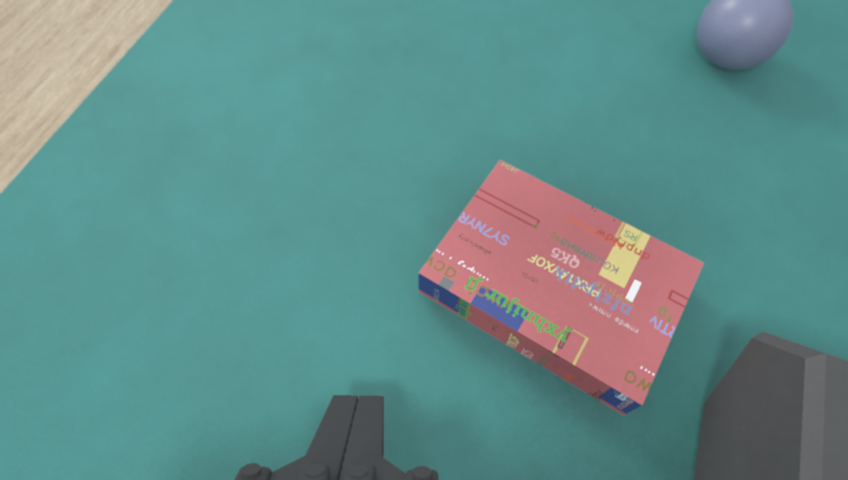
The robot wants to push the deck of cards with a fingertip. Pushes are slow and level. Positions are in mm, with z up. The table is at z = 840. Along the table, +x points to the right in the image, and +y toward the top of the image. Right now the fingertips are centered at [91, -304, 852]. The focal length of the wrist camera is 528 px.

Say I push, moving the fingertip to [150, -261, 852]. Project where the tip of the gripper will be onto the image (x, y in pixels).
[529, 298]

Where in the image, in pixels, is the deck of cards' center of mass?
[557, 277]

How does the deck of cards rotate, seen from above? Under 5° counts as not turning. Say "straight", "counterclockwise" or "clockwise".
straight

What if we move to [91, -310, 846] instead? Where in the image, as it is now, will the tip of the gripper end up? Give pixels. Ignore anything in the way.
[359, 446]

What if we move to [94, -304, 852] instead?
[370, 424]
